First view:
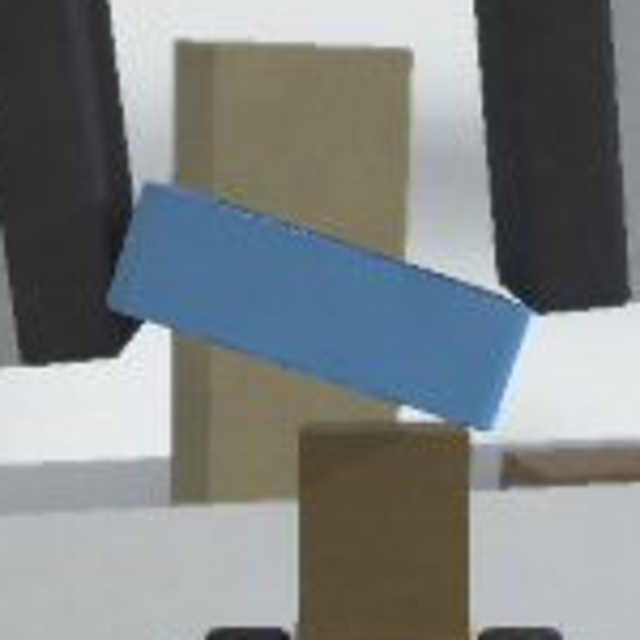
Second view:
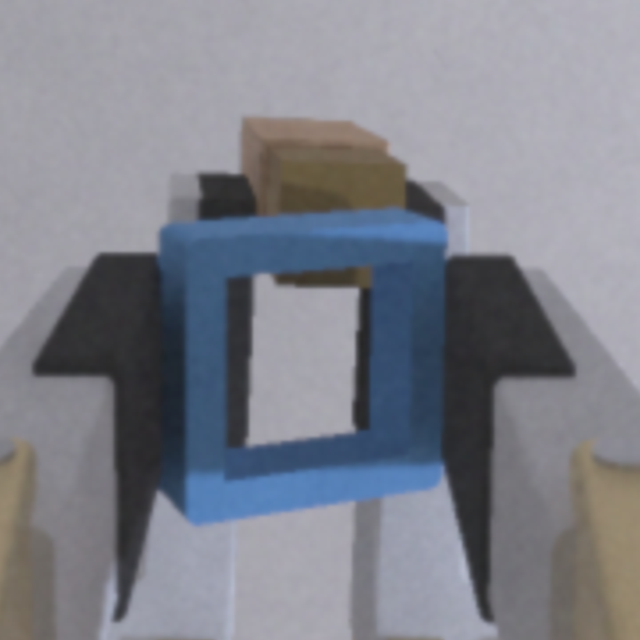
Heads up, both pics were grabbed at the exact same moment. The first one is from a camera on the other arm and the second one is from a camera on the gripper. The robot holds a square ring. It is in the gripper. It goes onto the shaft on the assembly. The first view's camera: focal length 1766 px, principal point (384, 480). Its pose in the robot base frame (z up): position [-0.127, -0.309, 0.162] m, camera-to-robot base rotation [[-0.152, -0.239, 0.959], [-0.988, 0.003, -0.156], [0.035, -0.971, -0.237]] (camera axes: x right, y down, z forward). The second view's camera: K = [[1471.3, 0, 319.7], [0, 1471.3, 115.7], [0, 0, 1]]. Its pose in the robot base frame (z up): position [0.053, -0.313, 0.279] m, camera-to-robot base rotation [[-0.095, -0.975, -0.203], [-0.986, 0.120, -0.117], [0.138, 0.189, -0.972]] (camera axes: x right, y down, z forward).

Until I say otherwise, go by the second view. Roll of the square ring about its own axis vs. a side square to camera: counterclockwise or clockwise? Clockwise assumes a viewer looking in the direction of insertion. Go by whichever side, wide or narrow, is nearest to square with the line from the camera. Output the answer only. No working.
counterclockwise
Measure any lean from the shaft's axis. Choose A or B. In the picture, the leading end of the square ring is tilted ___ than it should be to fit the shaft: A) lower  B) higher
B
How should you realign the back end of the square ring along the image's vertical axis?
Tilt it up
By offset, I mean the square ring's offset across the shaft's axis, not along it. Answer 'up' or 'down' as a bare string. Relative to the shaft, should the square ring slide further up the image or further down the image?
up
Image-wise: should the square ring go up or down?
Up
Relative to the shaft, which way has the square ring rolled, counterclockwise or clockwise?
counterclockwise
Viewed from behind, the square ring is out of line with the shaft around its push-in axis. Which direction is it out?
Counterclockwise
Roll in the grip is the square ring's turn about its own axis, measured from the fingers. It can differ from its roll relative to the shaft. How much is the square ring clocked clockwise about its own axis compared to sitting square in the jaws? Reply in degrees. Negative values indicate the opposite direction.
0.4
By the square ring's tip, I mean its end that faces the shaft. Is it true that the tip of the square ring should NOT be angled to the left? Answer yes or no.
yes
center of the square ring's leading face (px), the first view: (301, 355)
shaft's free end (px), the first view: (384, 426)
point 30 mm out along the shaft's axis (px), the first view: (384, 43)
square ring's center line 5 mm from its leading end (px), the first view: (323, 290)
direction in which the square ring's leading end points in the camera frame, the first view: [-0.32, 0.94, 0.13]
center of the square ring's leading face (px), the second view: (284, 347)
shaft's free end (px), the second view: (341, 225)
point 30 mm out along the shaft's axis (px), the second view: (386, 275)
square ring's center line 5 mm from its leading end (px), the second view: (305, 360)
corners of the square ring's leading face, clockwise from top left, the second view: (156, 223), (406, 207), (401, 460), (156, 496)
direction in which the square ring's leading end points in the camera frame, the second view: [-0.42, -0.10, 0.90]
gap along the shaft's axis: 6.2 mm
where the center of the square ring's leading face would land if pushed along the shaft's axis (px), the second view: (279, 334)
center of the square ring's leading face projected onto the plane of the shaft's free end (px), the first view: (302, 439)
